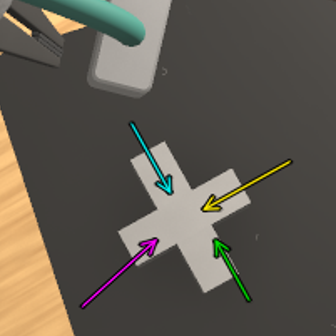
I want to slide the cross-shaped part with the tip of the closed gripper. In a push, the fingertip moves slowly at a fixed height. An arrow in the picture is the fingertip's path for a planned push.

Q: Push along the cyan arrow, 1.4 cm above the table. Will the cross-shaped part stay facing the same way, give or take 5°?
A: Yes.
